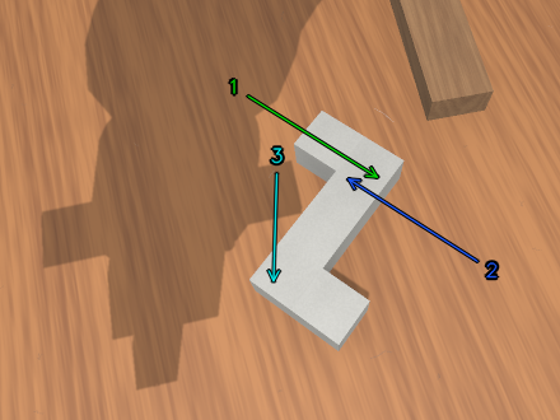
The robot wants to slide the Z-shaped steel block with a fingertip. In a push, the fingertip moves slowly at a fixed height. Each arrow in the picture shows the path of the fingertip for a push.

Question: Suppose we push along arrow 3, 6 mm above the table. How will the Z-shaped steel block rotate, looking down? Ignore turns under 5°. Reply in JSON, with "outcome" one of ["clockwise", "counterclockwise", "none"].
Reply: {"outcome": "counterclockwise"}
